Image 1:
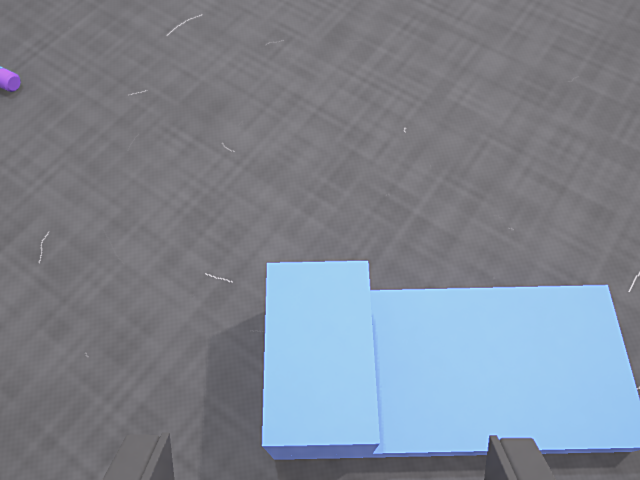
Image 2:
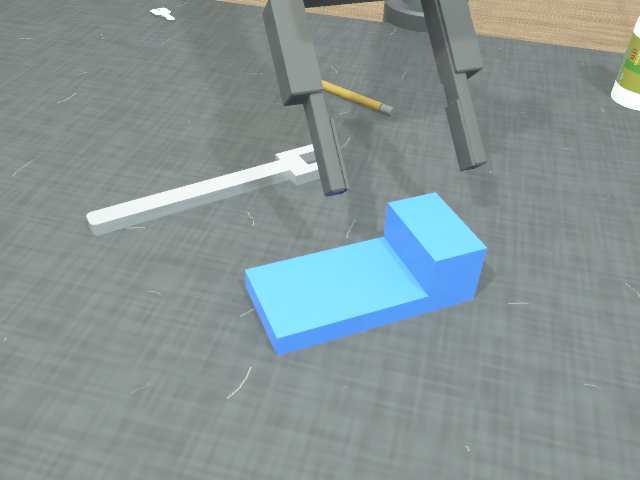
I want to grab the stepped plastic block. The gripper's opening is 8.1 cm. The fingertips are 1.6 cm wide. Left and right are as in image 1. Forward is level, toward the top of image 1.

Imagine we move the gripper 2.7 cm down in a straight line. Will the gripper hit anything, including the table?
No.
